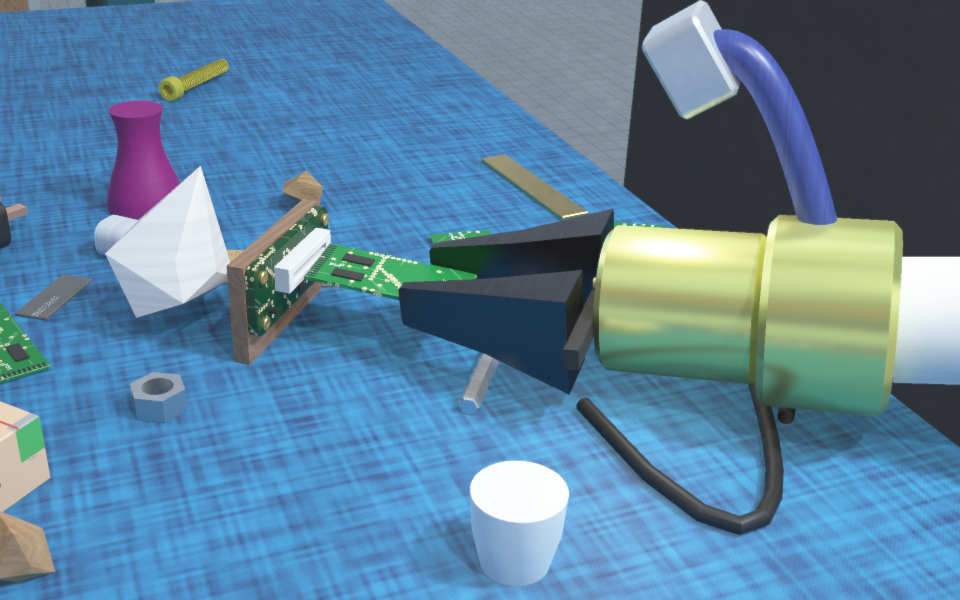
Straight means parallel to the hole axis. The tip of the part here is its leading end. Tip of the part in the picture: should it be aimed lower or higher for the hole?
lower

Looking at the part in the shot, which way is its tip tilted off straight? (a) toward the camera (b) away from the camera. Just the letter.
a
